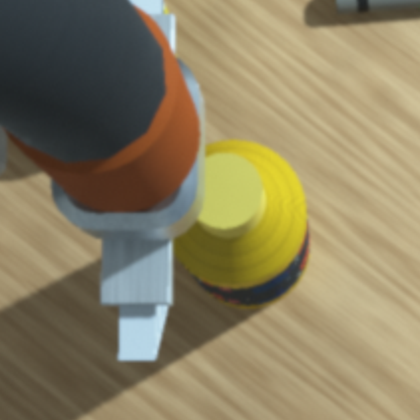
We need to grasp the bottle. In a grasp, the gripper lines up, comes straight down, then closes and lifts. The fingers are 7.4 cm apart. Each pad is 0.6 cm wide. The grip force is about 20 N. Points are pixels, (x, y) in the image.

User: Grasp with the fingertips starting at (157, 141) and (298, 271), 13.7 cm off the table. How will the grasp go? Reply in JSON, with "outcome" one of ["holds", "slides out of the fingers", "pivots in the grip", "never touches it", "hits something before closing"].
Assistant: {"outcome": "holds"}
